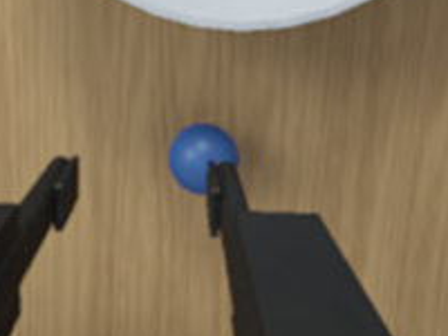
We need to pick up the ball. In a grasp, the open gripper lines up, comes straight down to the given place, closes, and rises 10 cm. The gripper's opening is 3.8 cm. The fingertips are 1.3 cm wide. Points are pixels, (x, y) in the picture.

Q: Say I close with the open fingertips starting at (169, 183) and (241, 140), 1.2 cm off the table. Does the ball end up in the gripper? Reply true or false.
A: true
